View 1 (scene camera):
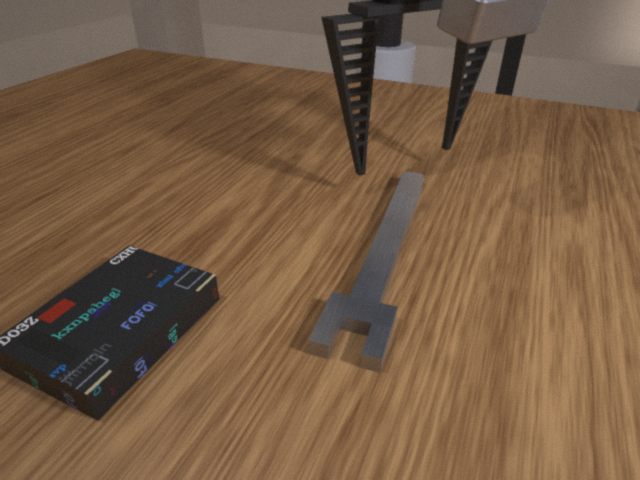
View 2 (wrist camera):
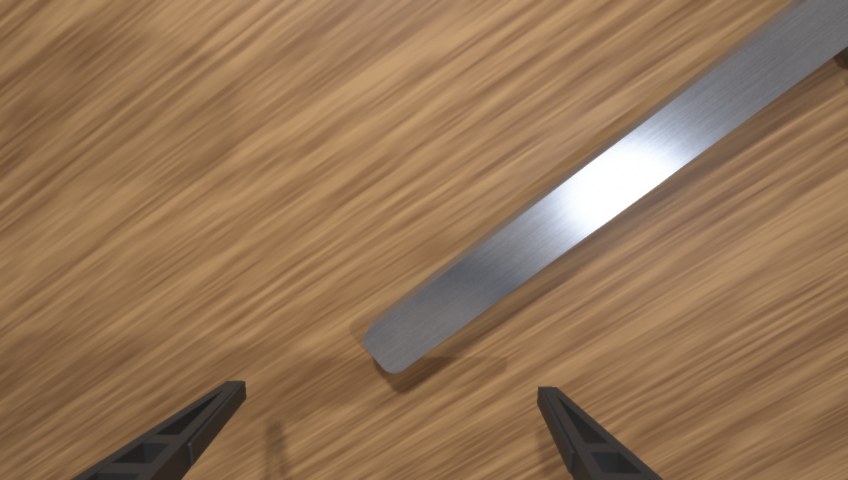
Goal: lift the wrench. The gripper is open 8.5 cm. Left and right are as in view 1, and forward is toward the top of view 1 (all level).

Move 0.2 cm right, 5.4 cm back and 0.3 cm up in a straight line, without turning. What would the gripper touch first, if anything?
Nothing
